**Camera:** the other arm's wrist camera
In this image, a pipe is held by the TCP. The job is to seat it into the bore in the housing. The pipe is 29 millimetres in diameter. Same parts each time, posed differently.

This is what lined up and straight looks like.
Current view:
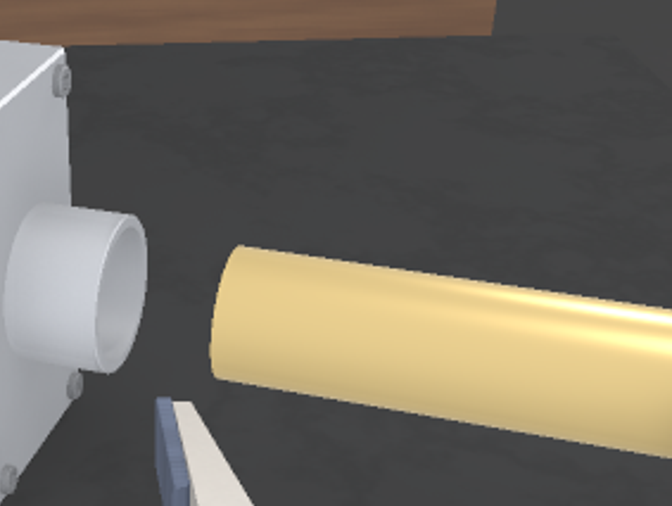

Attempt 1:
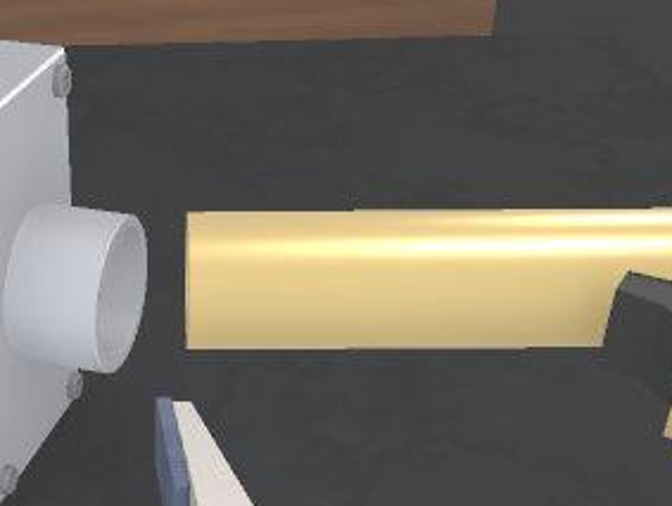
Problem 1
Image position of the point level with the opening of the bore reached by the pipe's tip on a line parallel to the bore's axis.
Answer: (116,270)

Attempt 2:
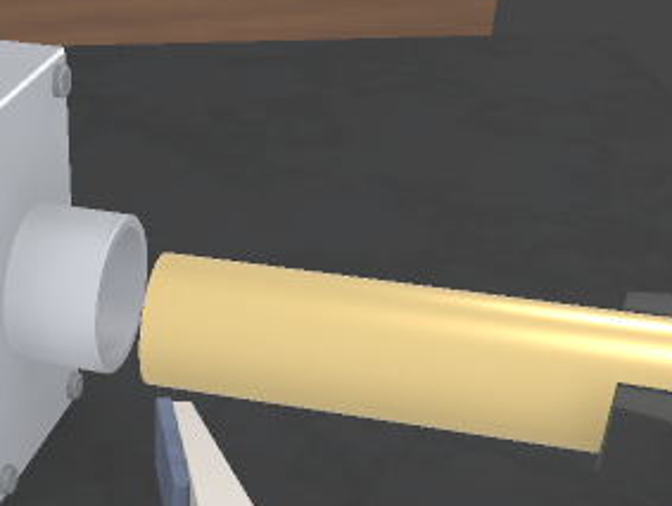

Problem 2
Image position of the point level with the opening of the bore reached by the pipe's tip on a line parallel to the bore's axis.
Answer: (117,312)

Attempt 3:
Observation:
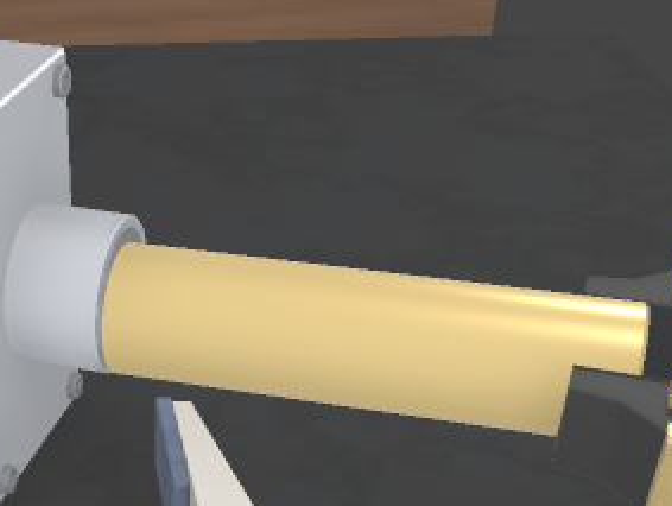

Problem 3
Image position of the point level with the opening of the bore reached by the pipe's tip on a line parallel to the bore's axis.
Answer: (119,307)

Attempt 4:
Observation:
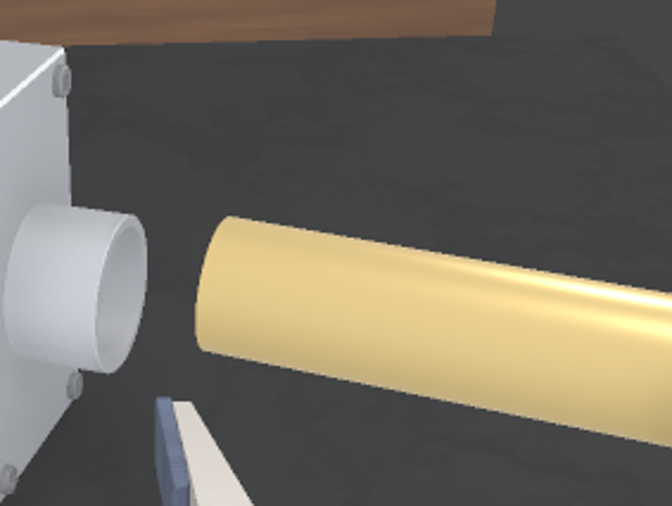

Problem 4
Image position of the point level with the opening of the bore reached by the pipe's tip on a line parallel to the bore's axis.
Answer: (122,269)

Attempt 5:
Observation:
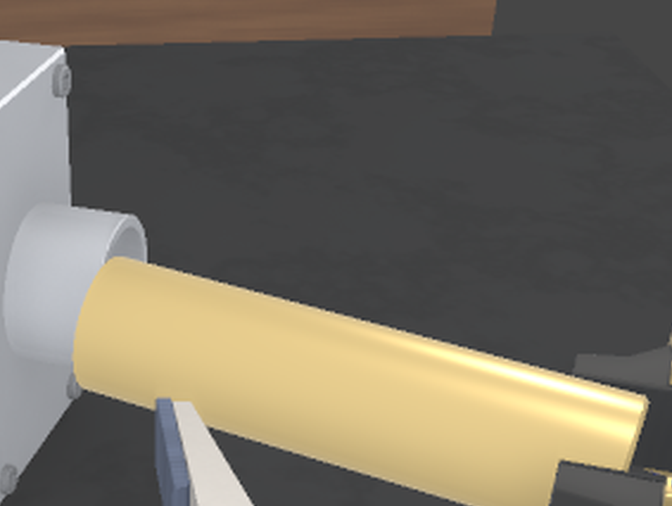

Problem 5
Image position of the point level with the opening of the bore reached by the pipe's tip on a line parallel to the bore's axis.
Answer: (95,322)

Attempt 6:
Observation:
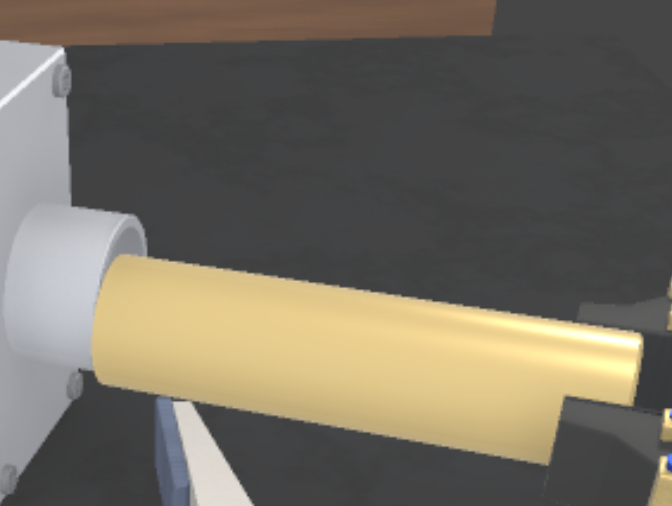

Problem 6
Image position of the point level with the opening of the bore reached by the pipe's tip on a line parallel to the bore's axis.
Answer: (114,319)

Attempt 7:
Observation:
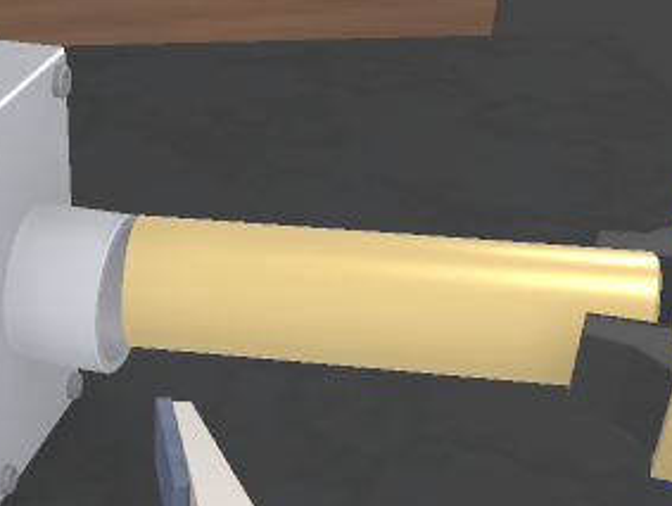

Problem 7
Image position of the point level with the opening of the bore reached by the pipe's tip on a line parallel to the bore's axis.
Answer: (128,280)
